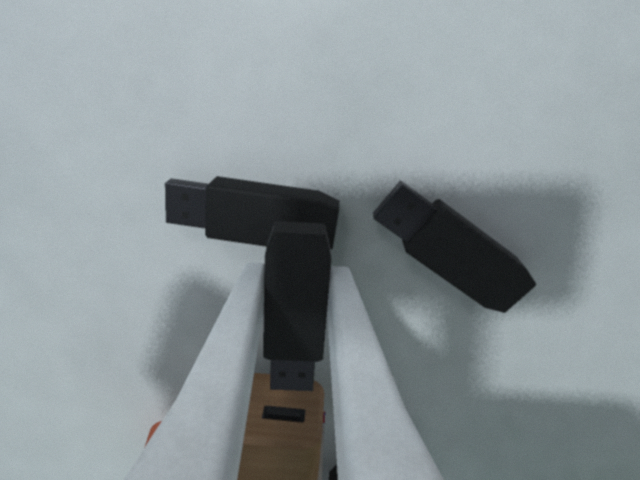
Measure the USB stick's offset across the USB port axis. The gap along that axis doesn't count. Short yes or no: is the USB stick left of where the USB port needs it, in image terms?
No
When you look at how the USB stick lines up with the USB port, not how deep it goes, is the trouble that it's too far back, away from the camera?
No
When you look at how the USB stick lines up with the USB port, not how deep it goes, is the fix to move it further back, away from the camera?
Yes
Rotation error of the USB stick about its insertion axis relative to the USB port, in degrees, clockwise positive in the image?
-5
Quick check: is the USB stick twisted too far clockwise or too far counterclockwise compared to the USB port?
counterclockwise
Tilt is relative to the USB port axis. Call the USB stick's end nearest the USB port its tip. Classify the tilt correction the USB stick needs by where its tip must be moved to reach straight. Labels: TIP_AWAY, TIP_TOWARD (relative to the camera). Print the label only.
TIP_AWAY
